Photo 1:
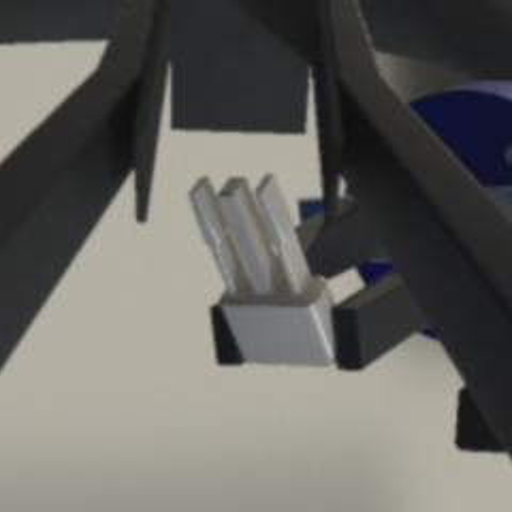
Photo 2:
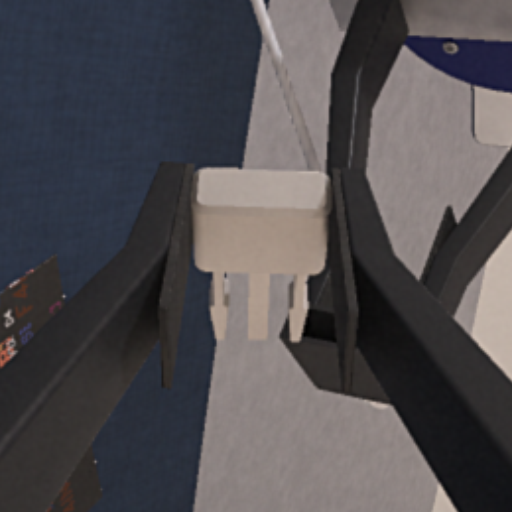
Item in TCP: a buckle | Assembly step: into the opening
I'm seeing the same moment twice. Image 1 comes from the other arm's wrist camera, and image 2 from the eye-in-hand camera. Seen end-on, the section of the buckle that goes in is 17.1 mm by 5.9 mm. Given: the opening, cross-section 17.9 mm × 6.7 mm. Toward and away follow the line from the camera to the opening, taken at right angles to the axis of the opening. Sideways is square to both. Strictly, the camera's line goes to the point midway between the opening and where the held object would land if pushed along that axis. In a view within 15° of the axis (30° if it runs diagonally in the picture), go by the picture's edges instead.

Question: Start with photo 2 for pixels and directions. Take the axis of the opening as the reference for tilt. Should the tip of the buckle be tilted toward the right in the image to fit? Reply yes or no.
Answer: yes
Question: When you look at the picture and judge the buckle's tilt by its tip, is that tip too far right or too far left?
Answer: The tip is too far left.
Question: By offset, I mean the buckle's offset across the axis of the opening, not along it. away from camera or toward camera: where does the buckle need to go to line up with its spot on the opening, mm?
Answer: away from camera, 7.8 mm
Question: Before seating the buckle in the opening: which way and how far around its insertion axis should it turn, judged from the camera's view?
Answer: clockwise 22°
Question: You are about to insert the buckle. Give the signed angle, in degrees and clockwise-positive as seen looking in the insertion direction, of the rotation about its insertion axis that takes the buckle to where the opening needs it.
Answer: +22°
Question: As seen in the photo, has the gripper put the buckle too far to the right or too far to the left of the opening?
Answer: It has put it too far to the left.
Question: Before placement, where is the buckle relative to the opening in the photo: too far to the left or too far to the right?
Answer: It's too far to the left.
